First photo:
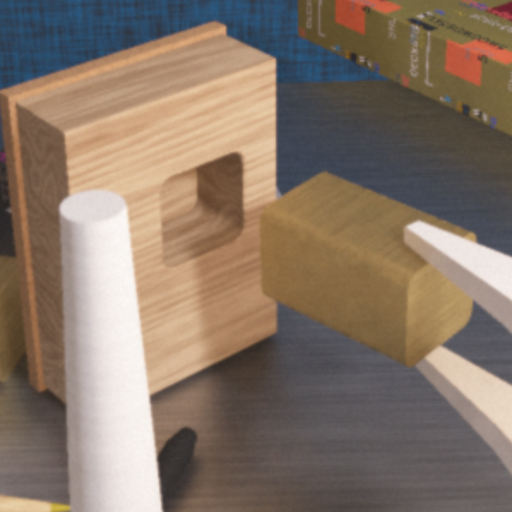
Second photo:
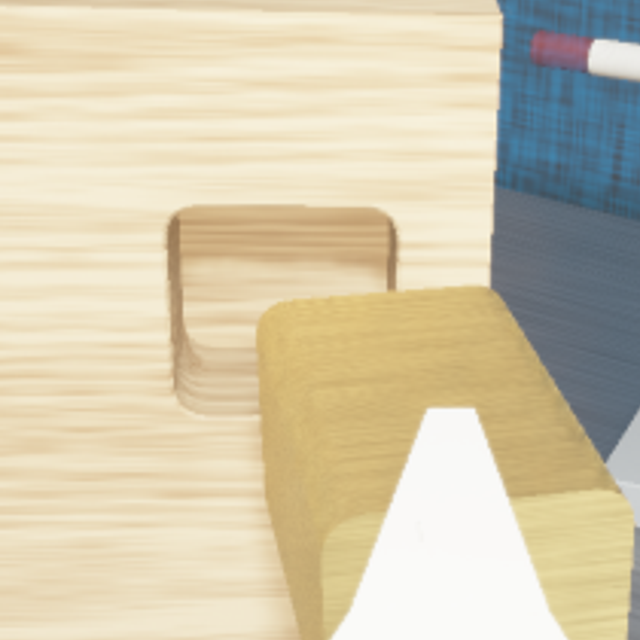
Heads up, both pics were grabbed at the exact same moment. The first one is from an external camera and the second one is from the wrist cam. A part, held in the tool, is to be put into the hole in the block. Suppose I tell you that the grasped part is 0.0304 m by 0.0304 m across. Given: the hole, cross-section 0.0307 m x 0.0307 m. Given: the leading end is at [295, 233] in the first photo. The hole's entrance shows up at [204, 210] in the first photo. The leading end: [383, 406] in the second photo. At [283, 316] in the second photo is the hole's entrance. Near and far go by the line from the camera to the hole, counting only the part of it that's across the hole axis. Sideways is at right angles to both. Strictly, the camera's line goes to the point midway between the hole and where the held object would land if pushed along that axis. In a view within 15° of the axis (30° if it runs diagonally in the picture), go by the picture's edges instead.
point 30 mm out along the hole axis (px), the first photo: [269, 251]
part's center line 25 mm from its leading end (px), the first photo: [364, 265]
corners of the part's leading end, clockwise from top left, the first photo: [259, 210], [329, 167], [329, 255], [261, 300]
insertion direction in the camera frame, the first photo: [-0.62, -0.35, 0.70]
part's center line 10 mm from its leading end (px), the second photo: [399, 444]
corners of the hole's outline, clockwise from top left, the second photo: [164, 207], [398, 209], [393, 416], [174, 417]
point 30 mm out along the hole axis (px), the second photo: [281, 414]
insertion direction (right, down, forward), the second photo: [-0.08, -0.49, 0.87]
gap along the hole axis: 27 mm
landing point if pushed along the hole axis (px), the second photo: [374, 319]
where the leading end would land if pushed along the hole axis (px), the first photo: [237, 198]

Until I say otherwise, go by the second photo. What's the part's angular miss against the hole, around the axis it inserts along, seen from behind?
2 degrees counterclockwise

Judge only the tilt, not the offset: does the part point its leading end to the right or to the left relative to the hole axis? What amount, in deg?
left, 8°

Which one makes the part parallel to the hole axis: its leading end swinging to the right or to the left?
right

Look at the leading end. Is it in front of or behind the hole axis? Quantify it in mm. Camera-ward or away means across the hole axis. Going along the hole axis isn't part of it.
behind, 1 mm

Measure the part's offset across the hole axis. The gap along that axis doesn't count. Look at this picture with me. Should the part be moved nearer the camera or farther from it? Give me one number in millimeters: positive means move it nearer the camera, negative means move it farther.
+1 mm

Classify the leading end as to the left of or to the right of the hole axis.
right

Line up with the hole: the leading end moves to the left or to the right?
left
